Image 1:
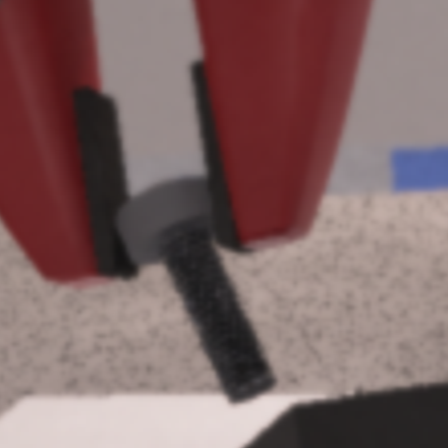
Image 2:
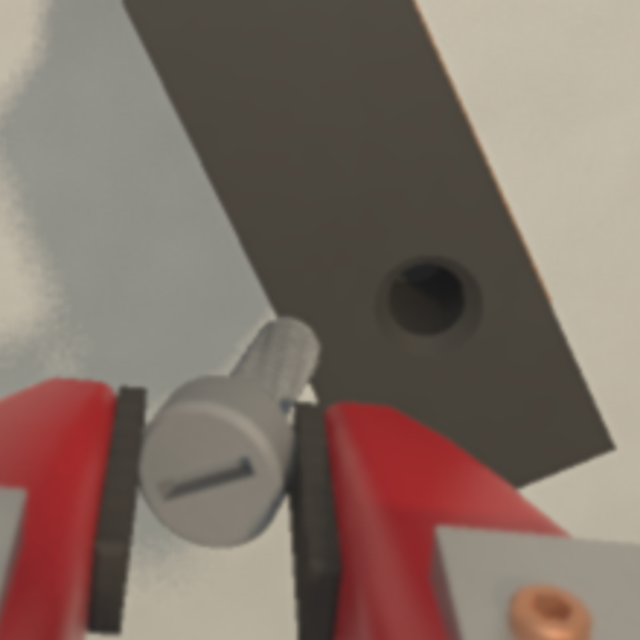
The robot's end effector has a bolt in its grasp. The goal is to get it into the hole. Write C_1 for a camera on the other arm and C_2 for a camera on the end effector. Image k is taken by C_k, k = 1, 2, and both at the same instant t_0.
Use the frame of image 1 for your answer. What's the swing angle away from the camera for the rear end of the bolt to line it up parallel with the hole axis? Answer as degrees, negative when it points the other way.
-7
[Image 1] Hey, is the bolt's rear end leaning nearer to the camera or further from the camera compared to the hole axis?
Further
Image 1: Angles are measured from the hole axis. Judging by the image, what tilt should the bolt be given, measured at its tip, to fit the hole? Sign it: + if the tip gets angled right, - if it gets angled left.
-16°
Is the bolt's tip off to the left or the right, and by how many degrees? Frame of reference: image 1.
The right, 16°
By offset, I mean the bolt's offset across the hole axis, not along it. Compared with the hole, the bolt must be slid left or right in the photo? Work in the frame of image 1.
Right
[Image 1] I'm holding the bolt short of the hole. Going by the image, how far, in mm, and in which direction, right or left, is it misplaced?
13.2 mm, left
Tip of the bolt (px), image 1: (253, 392)
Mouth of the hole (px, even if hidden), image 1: (384, 413)
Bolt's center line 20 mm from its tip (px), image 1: (178, 230)
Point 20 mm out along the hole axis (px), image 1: (354, 232)
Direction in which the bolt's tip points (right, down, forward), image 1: [0.46, 0.86, -0.21]
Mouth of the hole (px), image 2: (428, 306)
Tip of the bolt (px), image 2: (288, 347)
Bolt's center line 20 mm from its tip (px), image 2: (221, 452)
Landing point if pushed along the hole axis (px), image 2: (286, 323)
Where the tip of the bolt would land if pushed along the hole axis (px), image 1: (260, 435)
